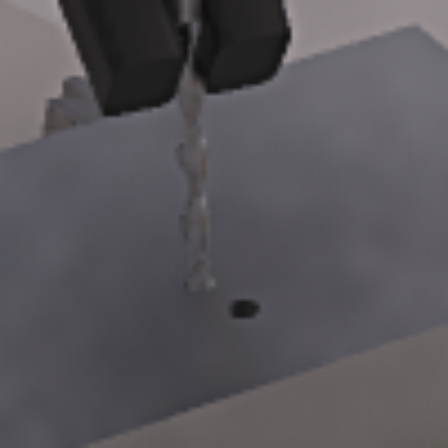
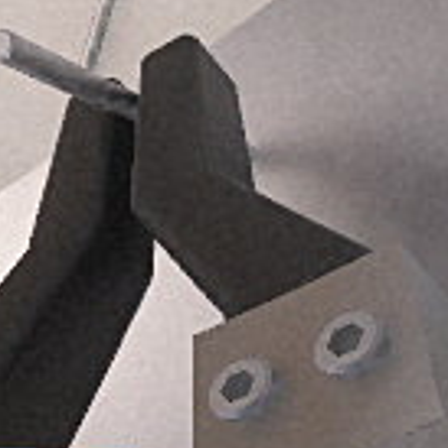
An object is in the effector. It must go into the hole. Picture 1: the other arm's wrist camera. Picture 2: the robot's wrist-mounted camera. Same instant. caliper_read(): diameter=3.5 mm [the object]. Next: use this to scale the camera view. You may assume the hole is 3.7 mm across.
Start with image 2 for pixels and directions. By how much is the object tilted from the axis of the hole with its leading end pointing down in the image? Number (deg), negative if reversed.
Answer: -0.3
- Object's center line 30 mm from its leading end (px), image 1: [187, 50]
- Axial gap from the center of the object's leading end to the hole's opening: 0.2 mm

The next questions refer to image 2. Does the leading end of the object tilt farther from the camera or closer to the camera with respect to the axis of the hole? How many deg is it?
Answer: Farther, 0.9°
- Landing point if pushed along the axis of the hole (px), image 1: [198, 288]
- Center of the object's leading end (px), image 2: [249, 156]
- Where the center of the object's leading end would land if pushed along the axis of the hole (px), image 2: [250, 156]

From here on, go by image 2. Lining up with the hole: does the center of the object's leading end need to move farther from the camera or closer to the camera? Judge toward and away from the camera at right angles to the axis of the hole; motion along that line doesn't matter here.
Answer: Farther

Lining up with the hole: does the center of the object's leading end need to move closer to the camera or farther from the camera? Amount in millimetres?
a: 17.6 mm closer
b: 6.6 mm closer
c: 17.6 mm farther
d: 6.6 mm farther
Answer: d
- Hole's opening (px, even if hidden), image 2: [218, 134]
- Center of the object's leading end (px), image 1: [198, 287]
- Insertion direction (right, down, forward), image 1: [0.08, 0.71, 0.70]
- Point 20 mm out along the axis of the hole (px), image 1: [240, 155]
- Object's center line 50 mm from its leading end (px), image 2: [63, 74]
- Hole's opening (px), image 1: [243, 309]
